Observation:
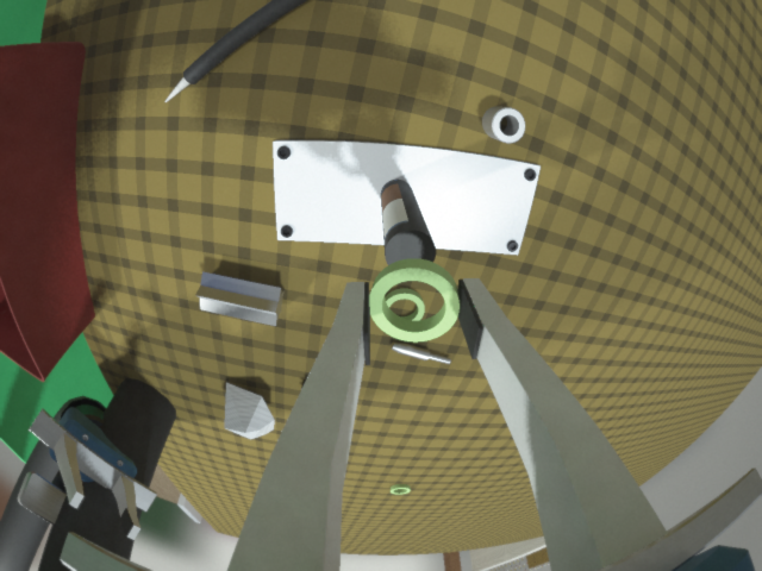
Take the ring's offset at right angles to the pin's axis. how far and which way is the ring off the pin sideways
1 mm left

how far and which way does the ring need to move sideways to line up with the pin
1 mm right

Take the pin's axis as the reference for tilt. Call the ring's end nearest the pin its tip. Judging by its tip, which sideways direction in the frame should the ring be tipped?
Left

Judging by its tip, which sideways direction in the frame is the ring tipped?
Right

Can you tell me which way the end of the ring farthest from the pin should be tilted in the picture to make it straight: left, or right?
Right

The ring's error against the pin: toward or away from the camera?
Away
